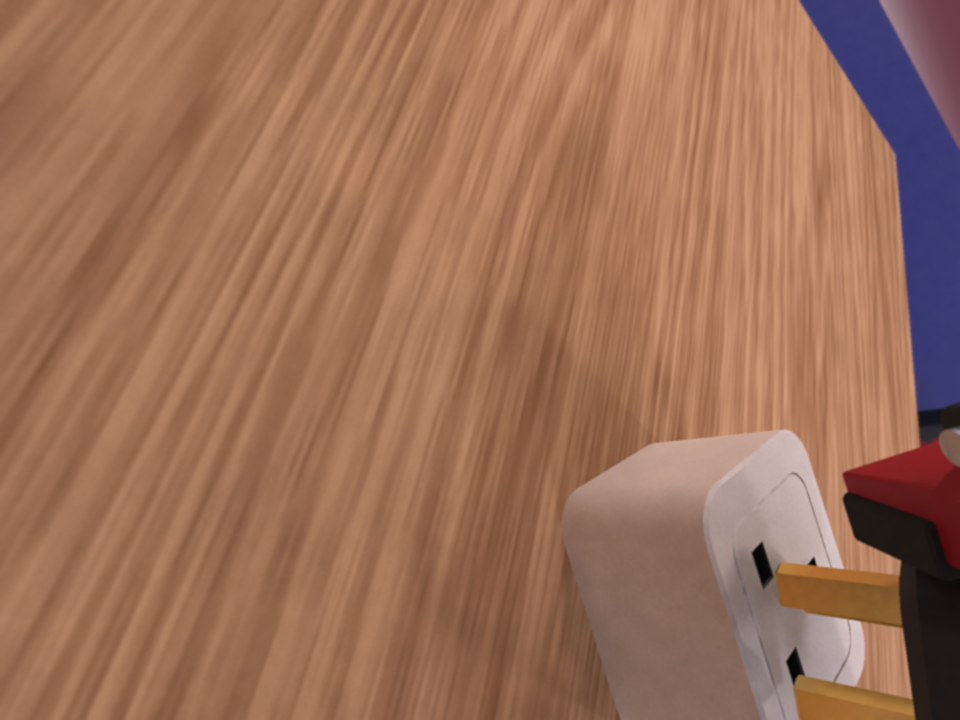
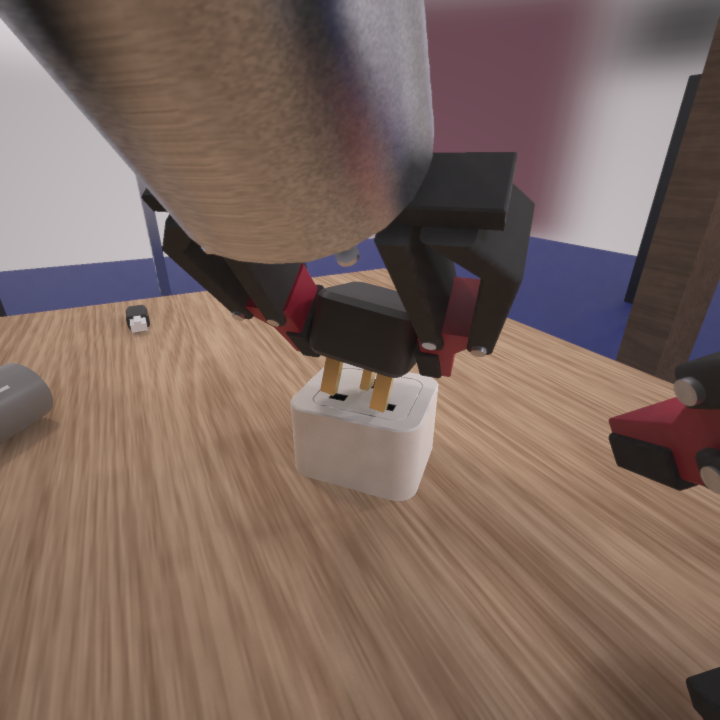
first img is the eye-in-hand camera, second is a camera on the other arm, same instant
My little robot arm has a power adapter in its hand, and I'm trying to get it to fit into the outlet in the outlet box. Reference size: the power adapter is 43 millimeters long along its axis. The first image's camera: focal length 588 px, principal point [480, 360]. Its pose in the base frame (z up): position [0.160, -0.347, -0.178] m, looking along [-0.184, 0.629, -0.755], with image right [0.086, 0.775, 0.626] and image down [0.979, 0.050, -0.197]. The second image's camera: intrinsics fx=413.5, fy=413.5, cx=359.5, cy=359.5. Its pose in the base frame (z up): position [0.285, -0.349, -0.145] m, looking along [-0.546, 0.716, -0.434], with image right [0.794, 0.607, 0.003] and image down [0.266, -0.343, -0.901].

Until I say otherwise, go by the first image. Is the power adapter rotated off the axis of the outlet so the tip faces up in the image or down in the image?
Up
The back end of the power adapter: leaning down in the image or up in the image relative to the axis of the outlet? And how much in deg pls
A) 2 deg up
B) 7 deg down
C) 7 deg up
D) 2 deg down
D
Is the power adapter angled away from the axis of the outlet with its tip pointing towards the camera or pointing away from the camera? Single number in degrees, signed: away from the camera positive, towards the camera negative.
-12
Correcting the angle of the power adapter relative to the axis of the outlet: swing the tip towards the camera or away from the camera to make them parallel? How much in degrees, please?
Away, 12 deg
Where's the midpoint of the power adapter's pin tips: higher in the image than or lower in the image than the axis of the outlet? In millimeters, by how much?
Lower, 3.3 mm
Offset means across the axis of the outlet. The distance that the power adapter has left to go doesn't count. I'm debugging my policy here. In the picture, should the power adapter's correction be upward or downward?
Upward
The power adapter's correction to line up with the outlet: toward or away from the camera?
Away
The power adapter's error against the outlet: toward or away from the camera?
Toward
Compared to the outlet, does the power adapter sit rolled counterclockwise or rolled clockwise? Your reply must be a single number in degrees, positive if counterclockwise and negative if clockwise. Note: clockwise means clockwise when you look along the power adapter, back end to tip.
0
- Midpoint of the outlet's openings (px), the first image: [797, 594]
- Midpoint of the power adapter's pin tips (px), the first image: [797, 612]
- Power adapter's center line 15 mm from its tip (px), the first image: [892, 627]
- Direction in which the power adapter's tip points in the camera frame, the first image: [-0.77, 0.09, 0.63]
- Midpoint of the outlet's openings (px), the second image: [369, 391]
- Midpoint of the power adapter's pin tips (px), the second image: [360, 393]
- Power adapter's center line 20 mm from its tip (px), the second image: [370, 349]
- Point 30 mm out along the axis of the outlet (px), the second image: [370, 329]
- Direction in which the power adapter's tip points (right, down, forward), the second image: [-0.20, 0.92, 0.33]
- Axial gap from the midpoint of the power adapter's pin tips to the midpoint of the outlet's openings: 3.3 mm
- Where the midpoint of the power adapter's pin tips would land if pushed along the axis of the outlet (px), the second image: [360, 399]
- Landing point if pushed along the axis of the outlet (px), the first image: [780, 610]
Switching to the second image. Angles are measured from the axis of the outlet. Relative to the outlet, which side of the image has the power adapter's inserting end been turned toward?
Left
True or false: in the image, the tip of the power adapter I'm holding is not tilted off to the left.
False
